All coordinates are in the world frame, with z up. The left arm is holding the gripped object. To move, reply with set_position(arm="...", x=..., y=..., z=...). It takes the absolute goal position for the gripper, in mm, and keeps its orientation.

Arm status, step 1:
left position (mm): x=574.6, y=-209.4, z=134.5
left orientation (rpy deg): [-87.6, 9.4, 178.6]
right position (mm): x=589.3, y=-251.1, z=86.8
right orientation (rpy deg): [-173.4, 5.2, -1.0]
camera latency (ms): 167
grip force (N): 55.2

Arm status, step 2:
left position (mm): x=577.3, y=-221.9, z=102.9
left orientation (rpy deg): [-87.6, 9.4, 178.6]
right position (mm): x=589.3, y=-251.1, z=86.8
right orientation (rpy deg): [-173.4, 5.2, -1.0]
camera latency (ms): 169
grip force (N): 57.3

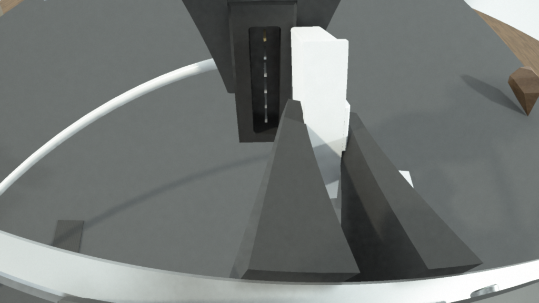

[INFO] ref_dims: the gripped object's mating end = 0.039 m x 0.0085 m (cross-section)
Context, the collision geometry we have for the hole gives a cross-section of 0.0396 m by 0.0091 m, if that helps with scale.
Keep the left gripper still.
set_position(arm="left", x=577.3, y=-221.9, z=102.9)
